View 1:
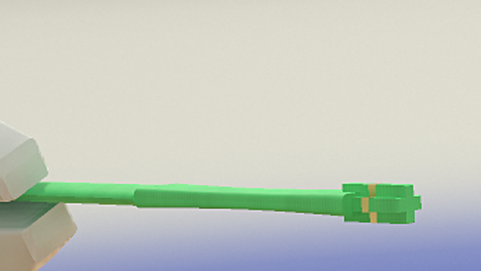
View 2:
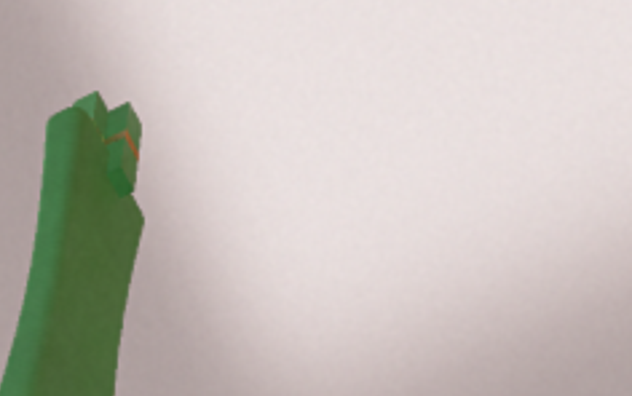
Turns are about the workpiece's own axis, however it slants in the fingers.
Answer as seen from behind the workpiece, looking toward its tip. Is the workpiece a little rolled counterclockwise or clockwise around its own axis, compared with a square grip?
counterclockwise

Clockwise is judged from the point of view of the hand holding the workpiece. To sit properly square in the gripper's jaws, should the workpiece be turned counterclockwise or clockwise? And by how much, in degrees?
25° clockwise

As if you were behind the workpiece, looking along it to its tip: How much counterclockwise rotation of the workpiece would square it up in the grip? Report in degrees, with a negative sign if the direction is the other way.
-25
